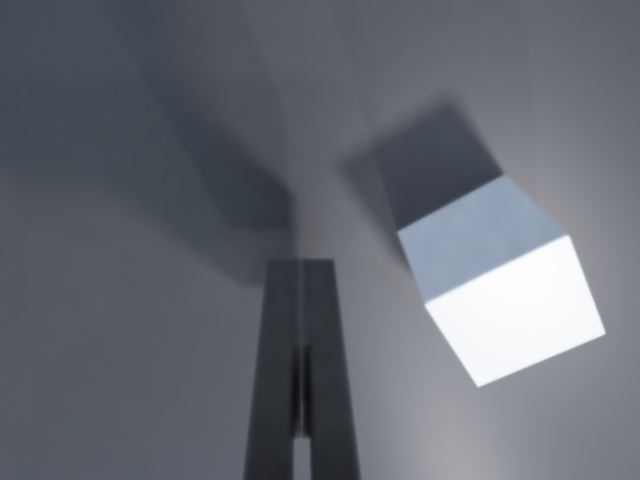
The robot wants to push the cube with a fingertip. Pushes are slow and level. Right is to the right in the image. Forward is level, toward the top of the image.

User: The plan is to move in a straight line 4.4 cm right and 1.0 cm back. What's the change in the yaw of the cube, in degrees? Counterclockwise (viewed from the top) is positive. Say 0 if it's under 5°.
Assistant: 23

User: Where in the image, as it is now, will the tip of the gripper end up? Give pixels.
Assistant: (509, 336)

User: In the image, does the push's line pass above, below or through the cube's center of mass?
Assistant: Below it
